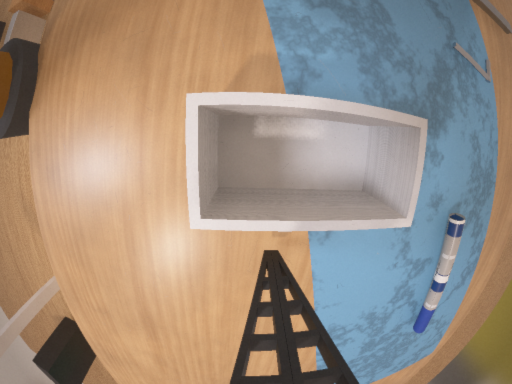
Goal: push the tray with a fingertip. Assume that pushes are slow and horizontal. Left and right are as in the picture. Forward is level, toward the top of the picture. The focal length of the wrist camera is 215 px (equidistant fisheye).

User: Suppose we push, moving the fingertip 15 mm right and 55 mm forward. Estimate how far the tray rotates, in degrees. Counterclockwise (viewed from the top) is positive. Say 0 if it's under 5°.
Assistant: 0

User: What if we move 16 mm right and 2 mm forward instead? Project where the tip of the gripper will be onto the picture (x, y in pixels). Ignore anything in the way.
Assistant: (299, 249)

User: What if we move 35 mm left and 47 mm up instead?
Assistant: (188, 316)
